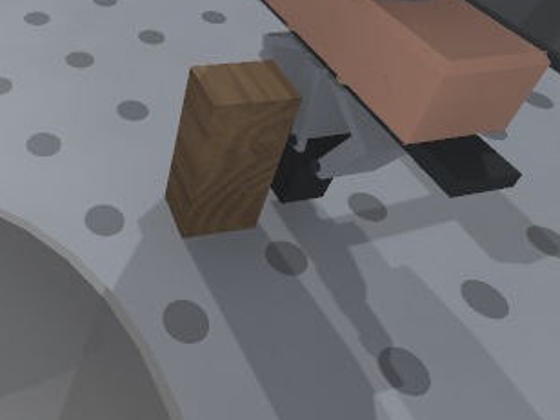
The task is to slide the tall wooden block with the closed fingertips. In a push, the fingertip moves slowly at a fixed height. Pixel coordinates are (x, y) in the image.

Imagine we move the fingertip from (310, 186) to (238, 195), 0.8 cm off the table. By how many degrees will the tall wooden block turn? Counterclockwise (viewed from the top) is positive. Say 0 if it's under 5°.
0
